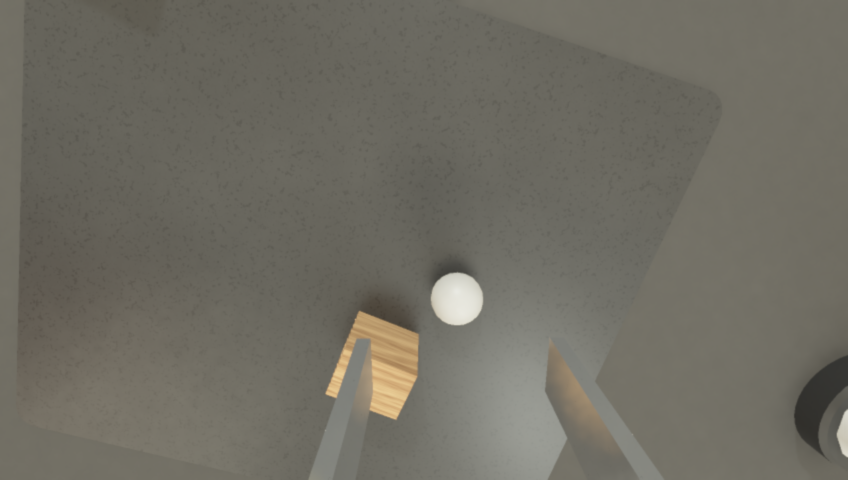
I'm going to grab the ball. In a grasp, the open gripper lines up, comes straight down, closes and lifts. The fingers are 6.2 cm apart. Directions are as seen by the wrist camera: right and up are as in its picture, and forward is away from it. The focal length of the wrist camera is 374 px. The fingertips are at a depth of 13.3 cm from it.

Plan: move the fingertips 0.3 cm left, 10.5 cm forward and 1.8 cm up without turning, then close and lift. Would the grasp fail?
No

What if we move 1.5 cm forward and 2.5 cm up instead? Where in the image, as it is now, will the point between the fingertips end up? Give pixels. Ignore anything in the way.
[455, 288]

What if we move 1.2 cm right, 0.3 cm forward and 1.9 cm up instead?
[490, 308]

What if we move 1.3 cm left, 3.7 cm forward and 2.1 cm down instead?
[422, 383]

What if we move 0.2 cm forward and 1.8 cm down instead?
[458, 410]

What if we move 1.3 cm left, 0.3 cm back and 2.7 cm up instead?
[423, 289]

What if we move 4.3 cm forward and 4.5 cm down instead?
[450, 428]
